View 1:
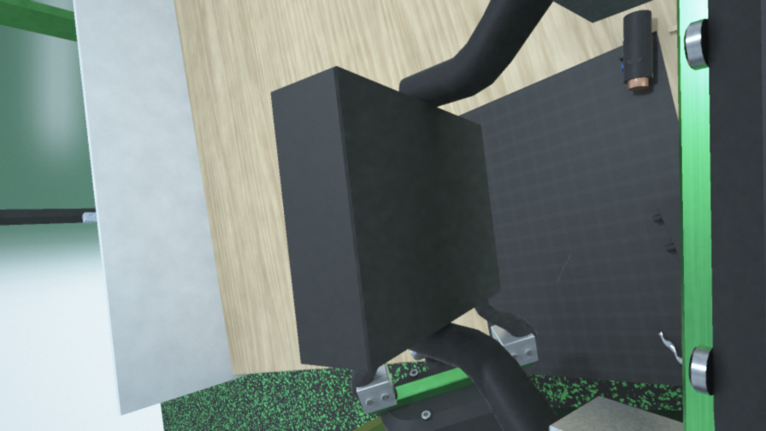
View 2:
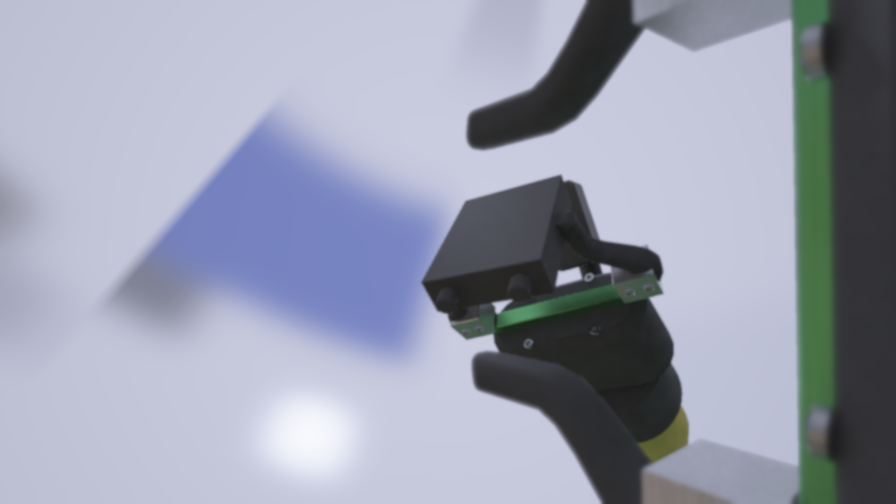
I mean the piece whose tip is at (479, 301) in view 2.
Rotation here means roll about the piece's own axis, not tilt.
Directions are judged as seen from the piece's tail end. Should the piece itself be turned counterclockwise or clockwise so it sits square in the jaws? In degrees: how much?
5 deg clockwise
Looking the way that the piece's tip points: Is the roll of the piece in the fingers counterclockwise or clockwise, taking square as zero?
counterclockwise
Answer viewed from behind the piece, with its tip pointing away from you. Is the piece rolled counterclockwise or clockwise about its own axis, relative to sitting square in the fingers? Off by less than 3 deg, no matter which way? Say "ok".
counterclockwise
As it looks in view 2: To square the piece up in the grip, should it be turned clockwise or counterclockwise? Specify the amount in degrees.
5 deg counterclockwise
